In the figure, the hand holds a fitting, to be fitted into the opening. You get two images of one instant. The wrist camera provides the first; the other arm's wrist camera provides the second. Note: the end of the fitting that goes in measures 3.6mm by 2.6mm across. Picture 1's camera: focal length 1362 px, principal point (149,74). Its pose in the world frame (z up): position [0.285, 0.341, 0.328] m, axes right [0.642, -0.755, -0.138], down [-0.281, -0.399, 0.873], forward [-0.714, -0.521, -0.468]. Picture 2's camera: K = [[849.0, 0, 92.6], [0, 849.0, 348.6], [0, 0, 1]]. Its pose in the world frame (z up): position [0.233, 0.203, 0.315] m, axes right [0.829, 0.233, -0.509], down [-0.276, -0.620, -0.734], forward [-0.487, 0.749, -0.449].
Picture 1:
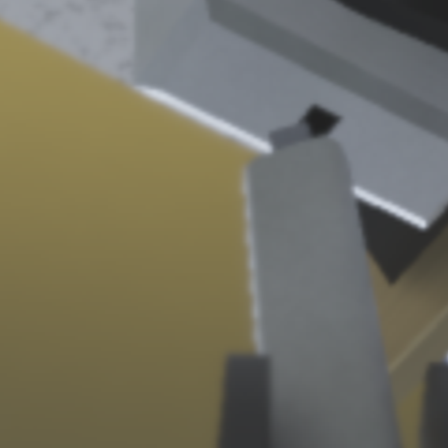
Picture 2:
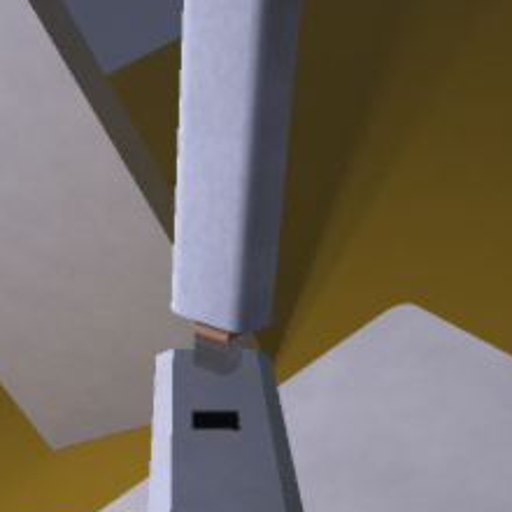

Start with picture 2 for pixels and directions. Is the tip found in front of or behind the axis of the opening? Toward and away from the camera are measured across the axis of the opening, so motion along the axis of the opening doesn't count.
behind
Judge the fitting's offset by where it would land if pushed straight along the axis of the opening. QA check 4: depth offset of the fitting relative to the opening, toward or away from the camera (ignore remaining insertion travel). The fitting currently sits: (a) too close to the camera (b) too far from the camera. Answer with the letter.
b
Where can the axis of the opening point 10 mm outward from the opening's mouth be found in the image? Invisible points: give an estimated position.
(219,320)
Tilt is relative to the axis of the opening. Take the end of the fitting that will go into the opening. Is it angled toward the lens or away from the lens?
Toward the lens
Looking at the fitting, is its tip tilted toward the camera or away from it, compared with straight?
toward
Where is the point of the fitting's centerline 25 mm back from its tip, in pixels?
(235,88)
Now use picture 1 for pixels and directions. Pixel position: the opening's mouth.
(315,126)
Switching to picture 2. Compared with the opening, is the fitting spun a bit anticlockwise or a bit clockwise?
clockwise
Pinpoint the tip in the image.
(216,366)
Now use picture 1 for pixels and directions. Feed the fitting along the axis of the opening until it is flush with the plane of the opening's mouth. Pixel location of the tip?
(288,111)
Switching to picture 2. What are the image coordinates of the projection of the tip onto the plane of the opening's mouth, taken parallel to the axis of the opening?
(215,403)
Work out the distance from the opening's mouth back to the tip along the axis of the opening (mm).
3.9 mm
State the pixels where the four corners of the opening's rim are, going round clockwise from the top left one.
(193,411), (236,412), (238,429), (194,428)
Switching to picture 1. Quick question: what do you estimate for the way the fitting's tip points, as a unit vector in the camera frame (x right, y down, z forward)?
[0.02, -0.52, 0.85]
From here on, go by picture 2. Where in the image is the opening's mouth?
(215,419)
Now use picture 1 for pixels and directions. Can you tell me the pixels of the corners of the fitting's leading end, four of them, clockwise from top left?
(268,131), (306,119), (315,141), (278,153)
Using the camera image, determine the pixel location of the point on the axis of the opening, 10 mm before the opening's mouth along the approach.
(326,192)
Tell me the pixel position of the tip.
(292,136)
